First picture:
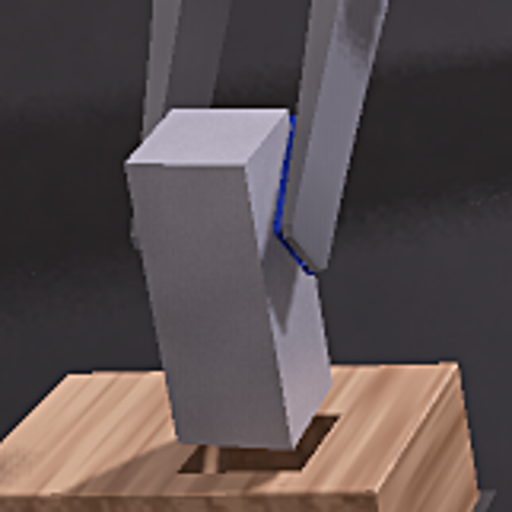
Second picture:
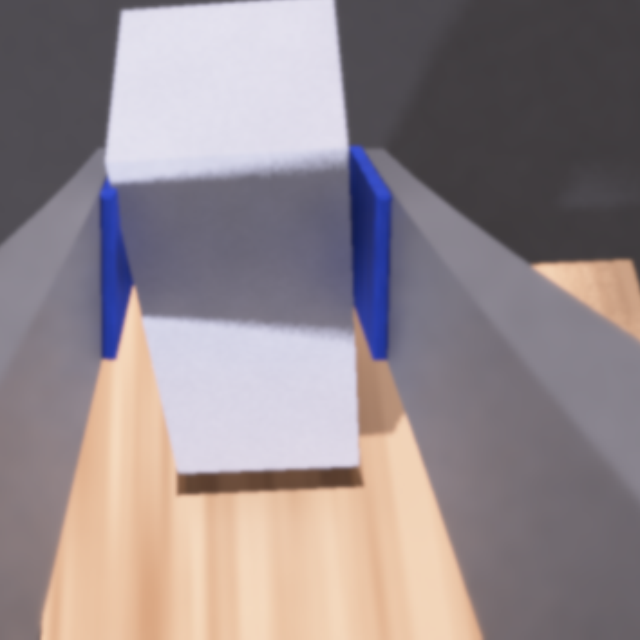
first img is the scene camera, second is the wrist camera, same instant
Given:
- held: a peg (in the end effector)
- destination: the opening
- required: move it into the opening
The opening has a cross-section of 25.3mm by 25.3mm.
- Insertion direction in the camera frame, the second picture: [0.05, 0.65, 0.76]
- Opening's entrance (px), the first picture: x=260, y=443
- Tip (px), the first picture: x=255, y=413
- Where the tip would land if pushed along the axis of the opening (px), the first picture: x=260, y=441

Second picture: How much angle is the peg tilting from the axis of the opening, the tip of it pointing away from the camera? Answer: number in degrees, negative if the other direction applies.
-6.6

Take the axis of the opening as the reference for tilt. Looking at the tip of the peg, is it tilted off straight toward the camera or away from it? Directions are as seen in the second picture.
Toward
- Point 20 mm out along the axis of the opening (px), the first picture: x=242, y=346

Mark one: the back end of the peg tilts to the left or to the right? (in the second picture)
left

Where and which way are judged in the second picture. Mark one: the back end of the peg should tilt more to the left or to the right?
right

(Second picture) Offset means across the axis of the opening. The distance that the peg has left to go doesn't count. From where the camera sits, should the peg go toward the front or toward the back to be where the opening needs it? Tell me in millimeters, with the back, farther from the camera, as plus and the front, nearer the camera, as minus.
+1 mm
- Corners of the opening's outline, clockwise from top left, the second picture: x=174, y=329, x=345, y=321, x=364, y=487, x=176, y=495
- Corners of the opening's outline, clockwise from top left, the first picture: x=221, y=416, x=341, y=414, x=301, y=471, x=176, y=473

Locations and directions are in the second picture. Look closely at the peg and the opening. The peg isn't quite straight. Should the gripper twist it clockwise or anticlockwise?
anticlockwise

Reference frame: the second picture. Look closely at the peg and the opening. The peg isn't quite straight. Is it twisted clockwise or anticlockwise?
clockwise
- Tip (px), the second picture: x=266, y=391
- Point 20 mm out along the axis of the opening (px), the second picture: x=263, y=333
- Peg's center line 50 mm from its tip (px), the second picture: x=233, y=132
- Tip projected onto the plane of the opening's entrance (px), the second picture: x=266, y=410
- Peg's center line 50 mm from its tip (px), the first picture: x=214, y=178
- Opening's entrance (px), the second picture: x=265, y=404
